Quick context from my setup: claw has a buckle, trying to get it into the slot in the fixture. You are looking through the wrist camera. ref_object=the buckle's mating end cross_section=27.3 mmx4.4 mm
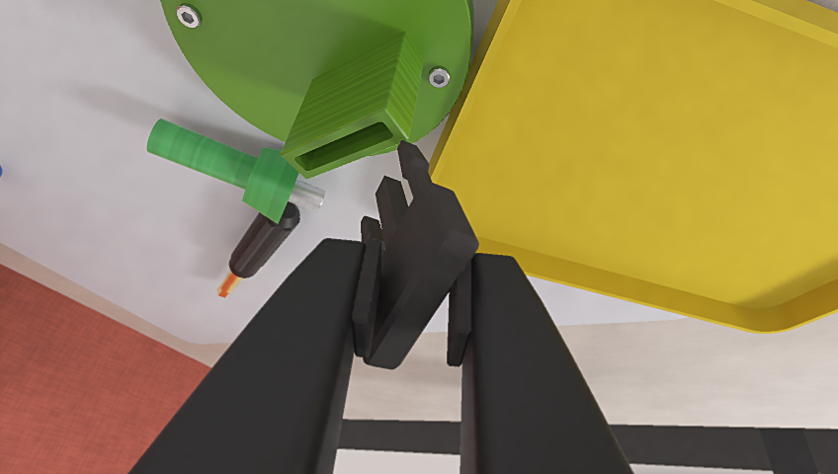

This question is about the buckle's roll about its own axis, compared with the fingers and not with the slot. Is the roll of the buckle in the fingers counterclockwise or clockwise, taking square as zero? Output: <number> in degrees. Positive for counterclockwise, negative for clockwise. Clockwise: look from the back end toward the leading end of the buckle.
-23
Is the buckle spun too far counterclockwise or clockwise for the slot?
Counterclockwise
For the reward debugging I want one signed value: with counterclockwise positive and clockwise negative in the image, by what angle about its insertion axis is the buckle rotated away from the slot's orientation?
31°
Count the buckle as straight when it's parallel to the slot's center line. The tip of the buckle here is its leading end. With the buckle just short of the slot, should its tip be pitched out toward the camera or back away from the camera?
Out toward the camera
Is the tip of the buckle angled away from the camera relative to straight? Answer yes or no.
yes
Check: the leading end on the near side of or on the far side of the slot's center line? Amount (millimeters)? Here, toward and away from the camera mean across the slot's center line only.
1.8 mm to the far side
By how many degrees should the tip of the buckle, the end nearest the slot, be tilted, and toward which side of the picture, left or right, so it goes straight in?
10° to the right
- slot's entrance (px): (341, 148)
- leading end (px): (387, 186)
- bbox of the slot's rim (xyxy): [292, 120, 395, 171]
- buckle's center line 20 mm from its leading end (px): (398, 232)
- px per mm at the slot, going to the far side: 2.9
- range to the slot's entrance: 11.1 cm
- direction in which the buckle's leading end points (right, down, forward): [-0.17, -0.56, 0.81]
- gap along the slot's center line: 6.4 mm
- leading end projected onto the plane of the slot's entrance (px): (391, 168)
